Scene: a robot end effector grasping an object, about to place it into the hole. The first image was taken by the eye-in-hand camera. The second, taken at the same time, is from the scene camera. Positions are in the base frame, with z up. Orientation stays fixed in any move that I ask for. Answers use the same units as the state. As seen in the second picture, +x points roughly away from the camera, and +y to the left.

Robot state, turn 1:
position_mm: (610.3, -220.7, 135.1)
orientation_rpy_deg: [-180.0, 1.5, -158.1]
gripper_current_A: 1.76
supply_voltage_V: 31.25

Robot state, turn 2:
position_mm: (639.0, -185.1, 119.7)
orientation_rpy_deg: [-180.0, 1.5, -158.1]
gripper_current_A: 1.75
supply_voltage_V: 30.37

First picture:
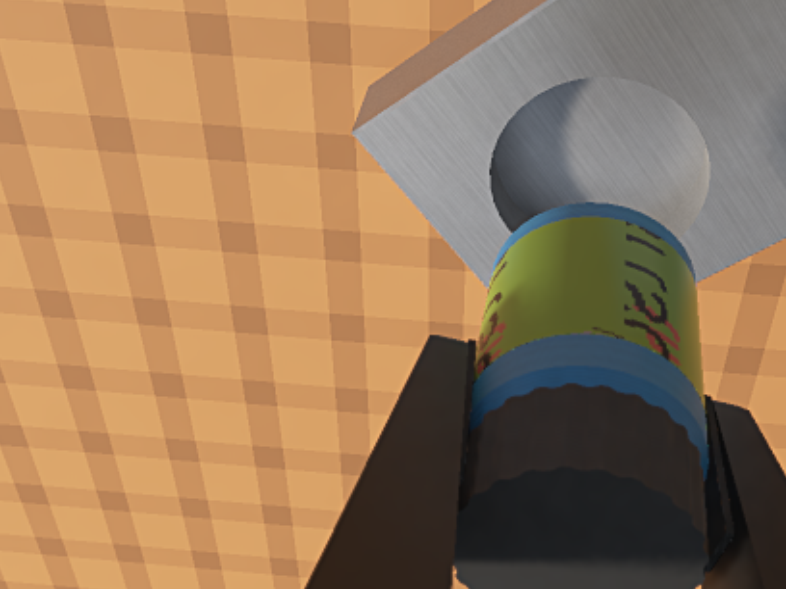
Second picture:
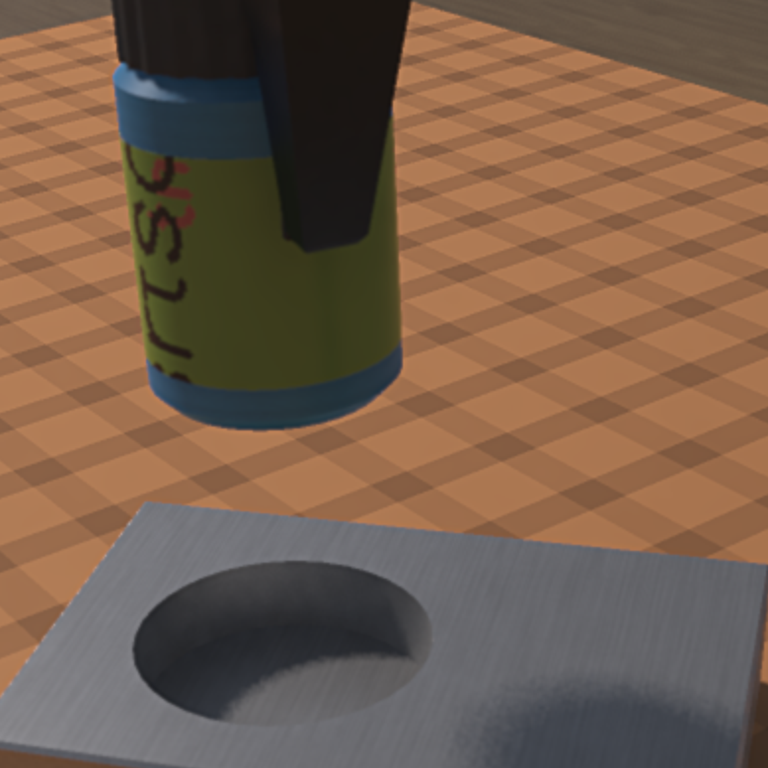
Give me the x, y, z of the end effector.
(639.0, -185.1, 119.7)
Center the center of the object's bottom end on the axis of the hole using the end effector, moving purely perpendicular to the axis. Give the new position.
(636.8, -183.9, 119.7)
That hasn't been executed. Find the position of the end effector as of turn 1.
(610.3, -220.7, 135.1)
